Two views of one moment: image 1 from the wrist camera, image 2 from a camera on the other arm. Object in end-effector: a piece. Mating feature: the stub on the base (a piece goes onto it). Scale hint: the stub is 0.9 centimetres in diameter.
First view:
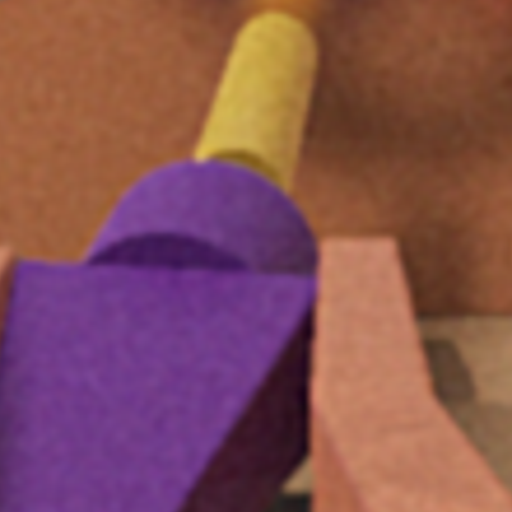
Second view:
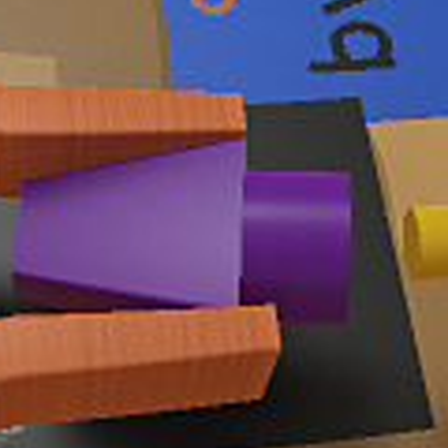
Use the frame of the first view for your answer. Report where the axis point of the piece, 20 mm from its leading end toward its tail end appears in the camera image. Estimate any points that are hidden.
(149, 395)
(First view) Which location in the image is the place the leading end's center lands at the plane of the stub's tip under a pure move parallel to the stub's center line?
(222, 230)
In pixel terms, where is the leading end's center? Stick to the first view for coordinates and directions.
(212, 264)
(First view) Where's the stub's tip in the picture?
(235, 198)
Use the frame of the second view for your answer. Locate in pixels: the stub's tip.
(411, 243)
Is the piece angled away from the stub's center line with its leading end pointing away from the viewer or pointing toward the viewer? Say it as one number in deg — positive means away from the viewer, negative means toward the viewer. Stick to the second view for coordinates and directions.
-8
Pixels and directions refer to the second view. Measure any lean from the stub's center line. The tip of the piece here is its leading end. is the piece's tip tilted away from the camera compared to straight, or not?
no
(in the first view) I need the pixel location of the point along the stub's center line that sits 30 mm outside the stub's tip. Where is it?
(191, 351)
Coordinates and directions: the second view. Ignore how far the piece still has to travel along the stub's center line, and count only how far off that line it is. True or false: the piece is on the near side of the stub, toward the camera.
False
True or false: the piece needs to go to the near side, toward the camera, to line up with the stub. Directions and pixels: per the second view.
True
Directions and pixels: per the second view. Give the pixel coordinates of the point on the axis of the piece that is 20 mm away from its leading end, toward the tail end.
(186, 245)
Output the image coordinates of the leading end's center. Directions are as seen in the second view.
(347, 249)
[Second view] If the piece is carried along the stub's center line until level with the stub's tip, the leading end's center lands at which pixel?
(405, 246)
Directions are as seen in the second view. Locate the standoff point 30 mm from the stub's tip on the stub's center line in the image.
(166, 254)
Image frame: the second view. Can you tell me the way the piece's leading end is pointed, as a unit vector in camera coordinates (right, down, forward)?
[1.00, 0.02, 0.00]
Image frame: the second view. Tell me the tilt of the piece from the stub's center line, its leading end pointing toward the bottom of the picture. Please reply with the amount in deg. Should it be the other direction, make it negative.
4
